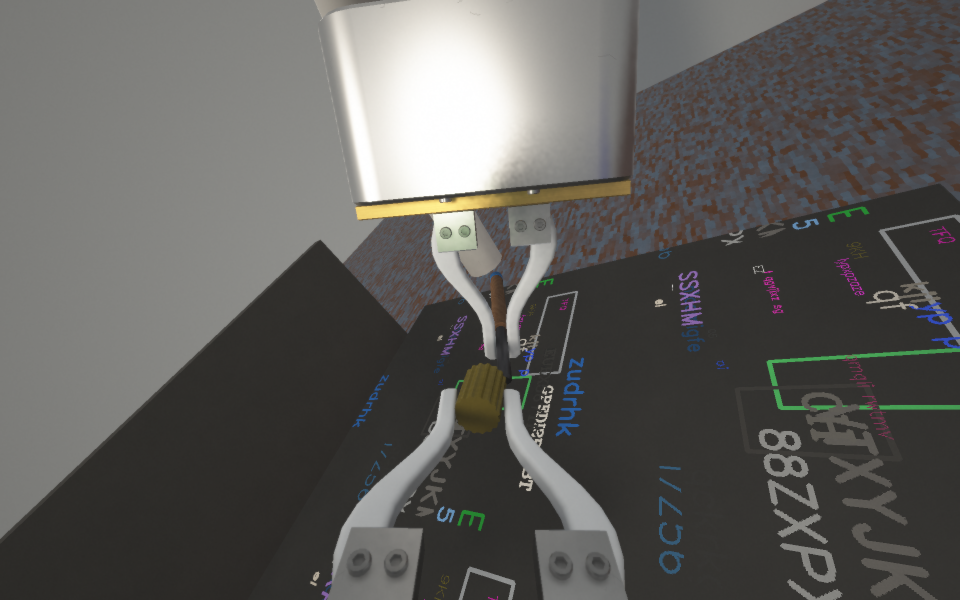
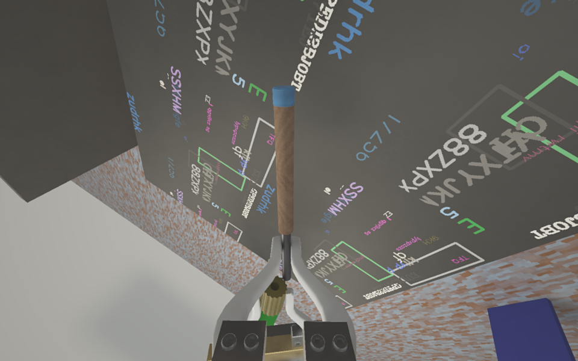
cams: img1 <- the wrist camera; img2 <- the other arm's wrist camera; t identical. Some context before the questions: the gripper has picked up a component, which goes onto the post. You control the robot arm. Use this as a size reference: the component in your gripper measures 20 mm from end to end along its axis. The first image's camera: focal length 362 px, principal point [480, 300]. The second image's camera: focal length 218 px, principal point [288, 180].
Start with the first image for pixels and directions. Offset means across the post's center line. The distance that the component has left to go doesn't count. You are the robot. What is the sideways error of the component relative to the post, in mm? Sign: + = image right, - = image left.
-7.8 mm

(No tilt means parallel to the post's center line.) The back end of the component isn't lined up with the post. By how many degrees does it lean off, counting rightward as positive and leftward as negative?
-10°

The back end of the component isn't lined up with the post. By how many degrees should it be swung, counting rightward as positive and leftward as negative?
+10°

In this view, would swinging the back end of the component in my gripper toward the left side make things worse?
Yes

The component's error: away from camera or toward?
Toward the camera.

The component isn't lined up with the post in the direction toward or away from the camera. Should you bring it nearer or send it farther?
Farther

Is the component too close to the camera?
Yes.
